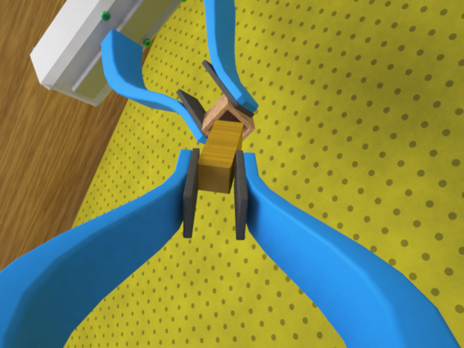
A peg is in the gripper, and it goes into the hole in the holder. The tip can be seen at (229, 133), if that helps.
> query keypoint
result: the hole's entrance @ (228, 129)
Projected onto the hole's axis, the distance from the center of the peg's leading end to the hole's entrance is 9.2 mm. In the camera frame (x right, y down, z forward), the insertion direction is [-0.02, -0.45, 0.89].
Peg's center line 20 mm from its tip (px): (220, 160)
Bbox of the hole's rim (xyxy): [208, 110, 248, 148]
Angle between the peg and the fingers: 11 deg
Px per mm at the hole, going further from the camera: 2.3
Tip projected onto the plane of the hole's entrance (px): (228, 125)
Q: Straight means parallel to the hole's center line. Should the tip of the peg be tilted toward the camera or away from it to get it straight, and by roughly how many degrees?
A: Away from the camera, 6°
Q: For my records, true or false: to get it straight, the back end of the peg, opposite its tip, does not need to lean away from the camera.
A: True
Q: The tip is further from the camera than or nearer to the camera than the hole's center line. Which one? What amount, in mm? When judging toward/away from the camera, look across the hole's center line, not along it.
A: 2 mm nearer
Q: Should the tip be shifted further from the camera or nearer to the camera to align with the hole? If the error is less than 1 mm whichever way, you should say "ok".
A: Further
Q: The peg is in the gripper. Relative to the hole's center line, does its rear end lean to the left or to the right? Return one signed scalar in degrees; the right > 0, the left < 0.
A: -10
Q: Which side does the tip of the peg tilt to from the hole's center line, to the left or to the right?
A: Right
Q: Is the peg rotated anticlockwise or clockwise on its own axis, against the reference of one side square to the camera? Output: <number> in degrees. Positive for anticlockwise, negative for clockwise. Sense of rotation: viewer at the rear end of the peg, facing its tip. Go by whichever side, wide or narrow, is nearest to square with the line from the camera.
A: 14
